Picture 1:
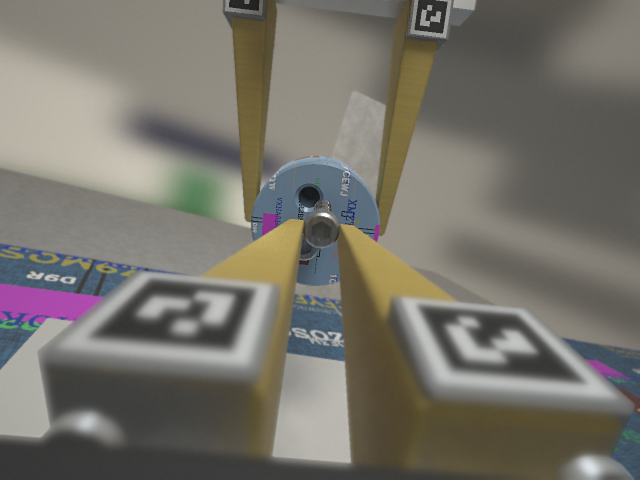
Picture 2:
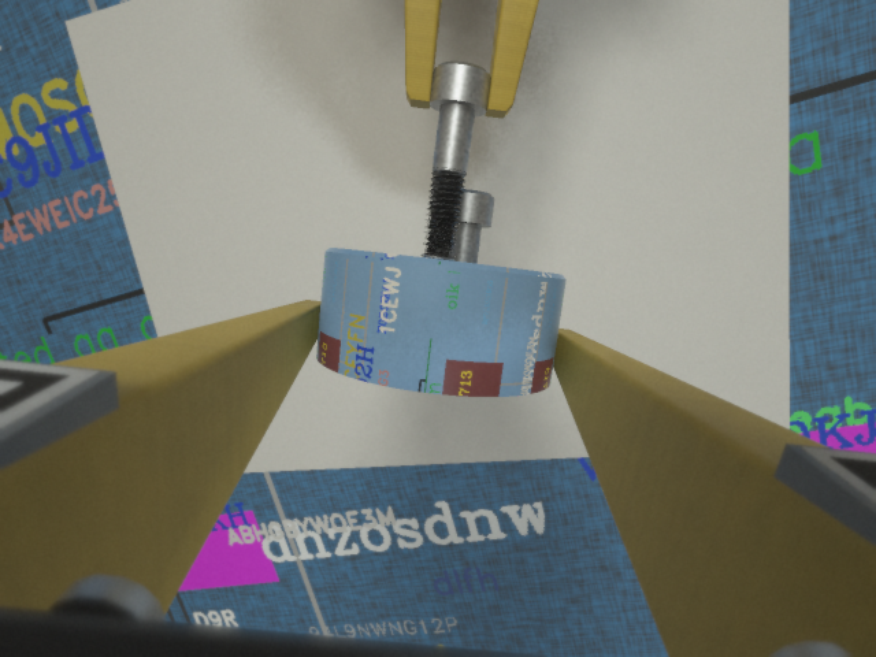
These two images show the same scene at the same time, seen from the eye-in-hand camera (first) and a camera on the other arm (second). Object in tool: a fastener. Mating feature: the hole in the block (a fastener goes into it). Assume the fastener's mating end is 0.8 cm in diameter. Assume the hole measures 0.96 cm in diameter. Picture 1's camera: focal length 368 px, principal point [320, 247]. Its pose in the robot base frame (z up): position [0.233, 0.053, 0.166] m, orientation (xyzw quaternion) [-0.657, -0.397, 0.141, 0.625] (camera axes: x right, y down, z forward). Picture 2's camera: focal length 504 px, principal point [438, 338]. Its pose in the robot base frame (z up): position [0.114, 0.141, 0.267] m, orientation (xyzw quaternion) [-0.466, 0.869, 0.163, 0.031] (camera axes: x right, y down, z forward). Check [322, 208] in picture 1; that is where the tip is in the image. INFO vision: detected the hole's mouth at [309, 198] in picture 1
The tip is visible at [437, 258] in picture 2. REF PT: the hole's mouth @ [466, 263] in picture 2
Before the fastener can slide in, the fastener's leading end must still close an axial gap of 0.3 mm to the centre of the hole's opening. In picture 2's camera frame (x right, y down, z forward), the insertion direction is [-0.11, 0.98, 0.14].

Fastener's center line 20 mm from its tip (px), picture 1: [322, 218]
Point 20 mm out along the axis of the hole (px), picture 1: [307, 208]
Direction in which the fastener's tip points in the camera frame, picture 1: [0.02, -0.29, 0.96]
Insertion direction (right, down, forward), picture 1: [0.00, -0.33, 0.94]
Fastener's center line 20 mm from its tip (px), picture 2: [449, 167]
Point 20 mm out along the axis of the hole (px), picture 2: [478, 169]
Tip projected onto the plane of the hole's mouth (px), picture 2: [437, 260]
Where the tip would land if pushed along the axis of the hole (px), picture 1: [322, 208]
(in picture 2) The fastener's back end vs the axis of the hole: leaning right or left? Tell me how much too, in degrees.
1° right
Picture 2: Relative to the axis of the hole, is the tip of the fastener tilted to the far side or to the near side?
Far side
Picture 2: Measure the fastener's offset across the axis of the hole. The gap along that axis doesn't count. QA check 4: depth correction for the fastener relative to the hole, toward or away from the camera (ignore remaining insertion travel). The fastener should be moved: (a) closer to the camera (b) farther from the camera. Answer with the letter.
a
